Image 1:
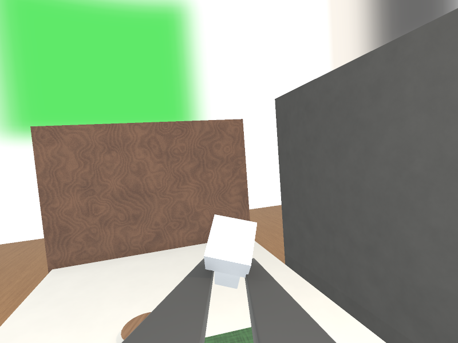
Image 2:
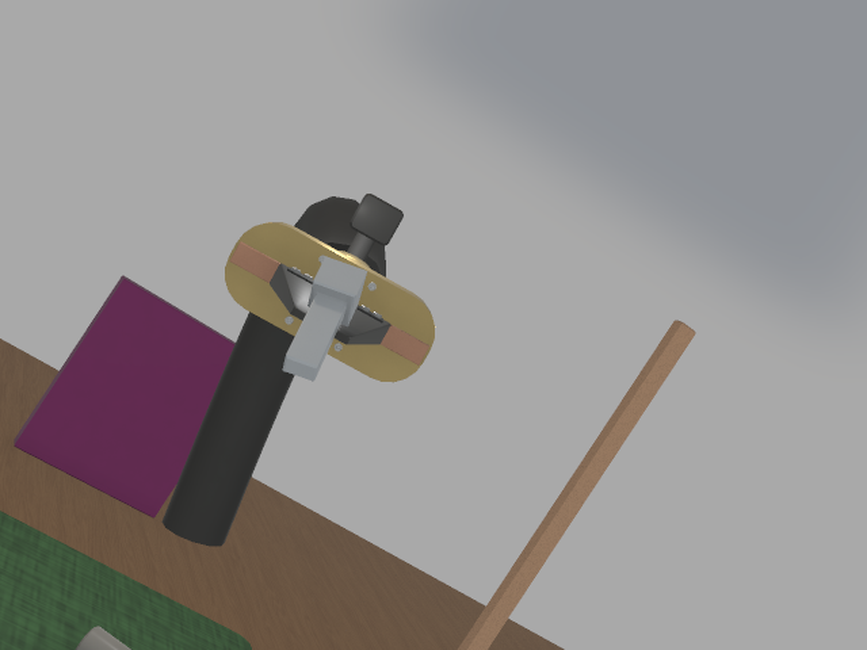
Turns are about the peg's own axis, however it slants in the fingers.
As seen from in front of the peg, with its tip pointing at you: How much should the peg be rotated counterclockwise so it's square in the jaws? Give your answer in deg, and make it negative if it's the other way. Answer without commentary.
-11

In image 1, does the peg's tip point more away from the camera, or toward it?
Away

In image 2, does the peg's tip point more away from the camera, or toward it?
Toward
